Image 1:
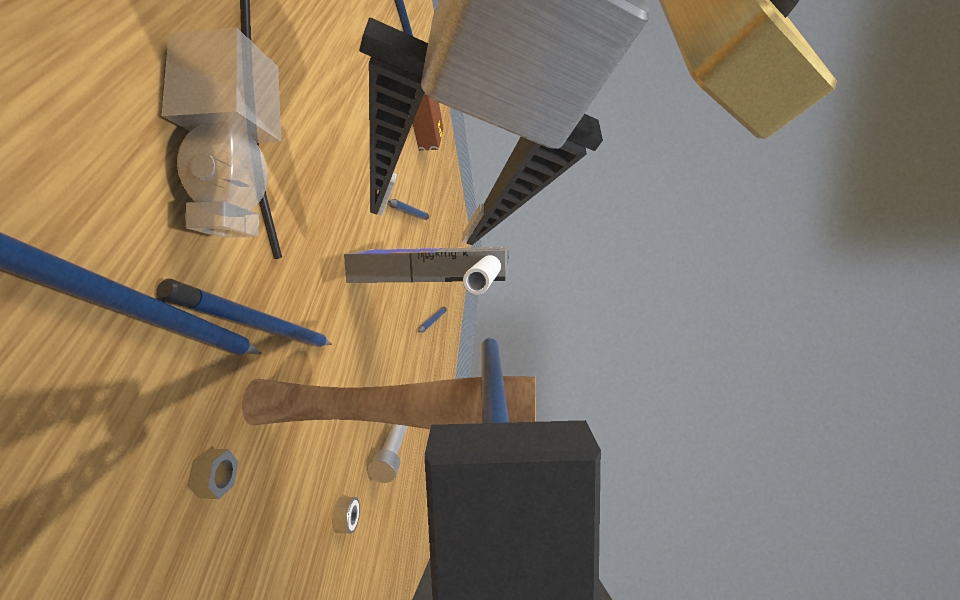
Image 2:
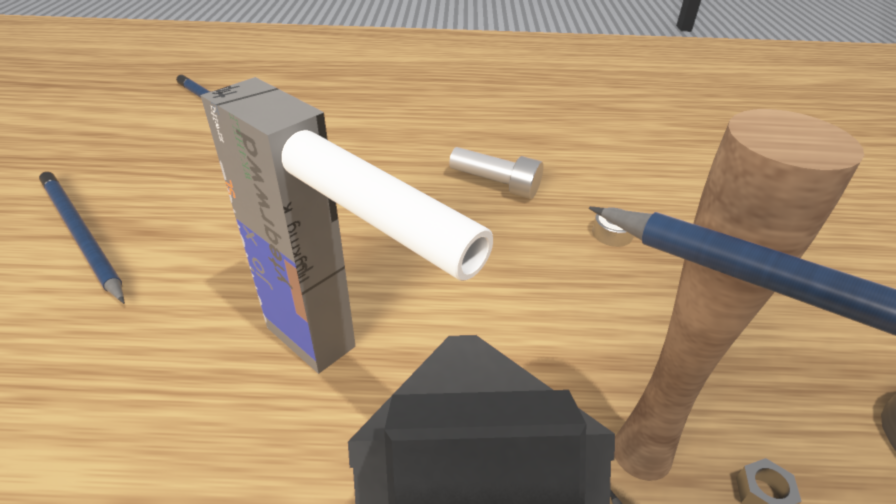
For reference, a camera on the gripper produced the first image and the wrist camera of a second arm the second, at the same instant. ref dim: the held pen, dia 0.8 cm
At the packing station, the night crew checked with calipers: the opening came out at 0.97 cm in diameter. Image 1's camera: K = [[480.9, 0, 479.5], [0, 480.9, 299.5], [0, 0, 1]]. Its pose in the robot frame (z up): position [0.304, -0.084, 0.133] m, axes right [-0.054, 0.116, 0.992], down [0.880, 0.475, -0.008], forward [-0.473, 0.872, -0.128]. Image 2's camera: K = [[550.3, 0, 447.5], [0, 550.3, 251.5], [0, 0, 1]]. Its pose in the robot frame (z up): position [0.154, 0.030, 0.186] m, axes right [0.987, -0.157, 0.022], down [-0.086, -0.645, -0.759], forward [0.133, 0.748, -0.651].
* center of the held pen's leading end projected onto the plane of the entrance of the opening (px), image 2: [542, 185]
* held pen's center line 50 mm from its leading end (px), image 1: [491, 370]
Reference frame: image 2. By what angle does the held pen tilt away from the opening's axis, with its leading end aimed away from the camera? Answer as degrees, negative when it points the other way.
4.6
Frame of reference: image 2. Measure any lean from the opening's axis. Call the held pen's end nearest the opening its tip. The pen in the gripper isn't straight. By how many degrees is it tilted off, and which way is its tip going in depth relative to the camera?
4.6°, tip away from the camera
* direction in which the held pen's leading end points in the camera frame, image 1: [0.00, -0.18, 0.98]
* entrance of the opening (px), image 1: [476, 281]
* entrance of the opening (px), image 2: [475, 255]
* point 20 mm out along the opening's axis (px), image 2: [544, 296]
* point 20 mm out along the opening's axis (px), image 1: [470, 287]
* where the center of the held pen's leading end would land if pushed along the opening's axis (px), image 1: [492, 330]
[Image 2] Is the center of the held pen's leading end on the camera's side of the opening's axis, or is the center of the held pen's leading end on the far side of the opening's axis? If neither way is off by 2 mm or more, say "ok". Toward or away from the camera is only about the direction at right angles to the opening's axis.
far side
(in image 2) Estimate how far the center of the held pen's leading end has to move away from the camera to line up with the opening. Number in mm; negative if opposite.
-14.6
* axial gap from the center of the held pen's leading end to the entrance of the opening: 14.1 mm
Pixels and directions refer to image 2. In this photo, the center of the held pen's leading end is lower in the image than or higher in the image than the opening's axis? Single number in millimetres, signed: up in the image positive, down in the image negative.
23.1
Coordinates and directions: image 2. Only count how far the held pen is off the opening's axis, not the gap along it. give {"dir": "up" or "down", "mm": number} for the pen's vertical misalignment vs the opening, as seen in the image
{"dir": "up", "mm": 23.1}
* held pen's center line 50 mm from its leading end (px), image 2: [817, 285]
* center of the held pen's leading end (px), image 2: [589, 207]
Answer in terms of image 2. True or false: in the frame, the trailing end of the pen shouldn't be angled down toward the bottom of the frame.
False
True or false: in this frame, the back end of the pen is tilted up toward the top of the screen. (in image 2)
True
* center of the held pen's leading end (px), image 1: [489, 337]
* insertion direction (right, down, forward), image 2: [-0.74, -0.45, 0.50]
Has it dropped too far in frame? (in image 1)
Yes
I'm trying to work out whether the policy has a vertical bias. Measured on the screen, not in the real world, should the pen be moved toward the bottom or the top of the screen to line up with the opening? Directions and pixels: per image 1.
Top
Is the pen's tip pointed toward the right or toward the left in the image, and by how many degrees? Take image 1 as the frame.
Toward the left, 7.1°
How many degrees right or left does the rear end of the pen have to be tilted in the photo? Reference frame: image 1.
7.1° left.
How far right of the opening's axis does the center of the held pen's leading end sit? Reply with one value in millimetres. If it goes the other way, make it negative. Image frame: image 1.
8.3
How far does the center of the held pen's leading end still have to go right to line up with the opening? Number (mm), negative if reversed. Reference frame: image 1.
-8.3
